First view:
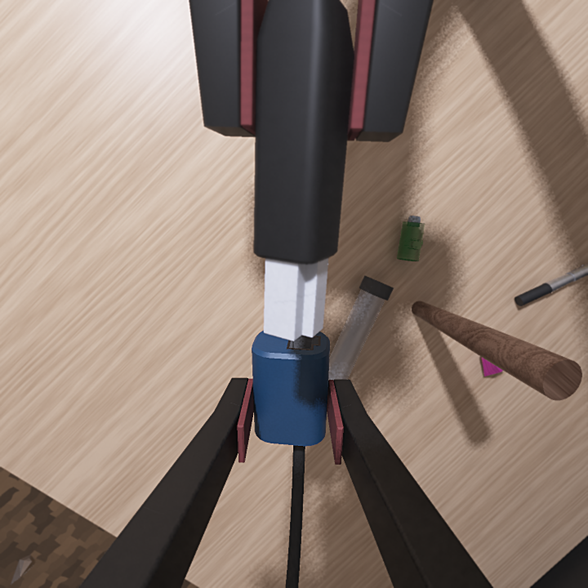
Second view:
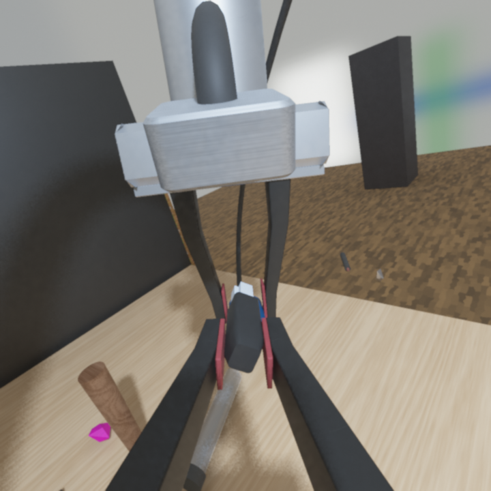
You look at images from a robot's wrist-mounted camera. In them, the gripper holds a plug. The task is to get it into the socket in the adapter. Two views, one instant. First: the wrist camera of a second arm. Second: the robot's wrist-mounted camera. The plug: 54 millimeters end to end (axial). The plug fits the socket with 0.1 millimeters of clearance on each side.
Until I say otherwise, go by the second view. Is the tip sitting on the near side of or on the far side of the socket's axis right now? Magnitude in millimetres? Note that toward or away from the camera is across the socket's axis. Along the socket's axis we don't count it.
near side, 39 mm
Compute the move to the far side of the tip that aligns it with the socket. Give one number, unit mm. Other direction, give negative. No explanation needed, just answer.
39
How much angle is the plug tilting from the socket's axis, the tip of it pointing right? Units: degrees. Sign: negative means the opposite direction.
2
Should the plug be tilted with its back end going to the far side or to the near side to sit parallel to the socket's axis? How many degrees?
near side, 2°
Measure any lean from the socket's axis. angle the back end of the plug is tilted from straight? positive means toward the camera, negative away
-2°
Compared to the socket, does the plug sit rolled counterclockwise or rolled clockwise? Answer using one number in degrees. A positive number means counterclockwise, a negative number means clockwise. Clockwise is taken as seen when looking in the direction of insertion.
-23
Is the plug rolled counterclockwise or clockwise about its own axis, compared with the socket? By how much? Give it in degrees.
clockwise, 23°
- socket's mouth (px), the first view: [301, 339]
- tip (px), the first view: [292, 327]
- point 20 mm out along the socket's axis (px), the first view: [302, 282]
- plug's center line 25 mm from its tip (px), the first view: [299, 200]
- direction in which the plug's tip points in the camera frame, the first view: [-0.04, 0.95, 0.31]
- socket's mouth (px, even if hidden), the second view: [243, 333]
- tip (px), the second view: [242, 292]
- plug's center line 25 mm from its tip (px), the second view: [243, 316]
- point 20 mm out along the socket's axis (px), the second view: [245, 352]
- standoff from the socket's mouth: 23 mm
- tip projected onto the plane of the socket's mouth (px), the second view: [240, 277]
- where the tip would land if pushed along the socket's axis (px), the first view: [292, 420]
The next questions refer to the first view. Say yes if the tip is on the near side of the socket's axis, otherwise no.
yes
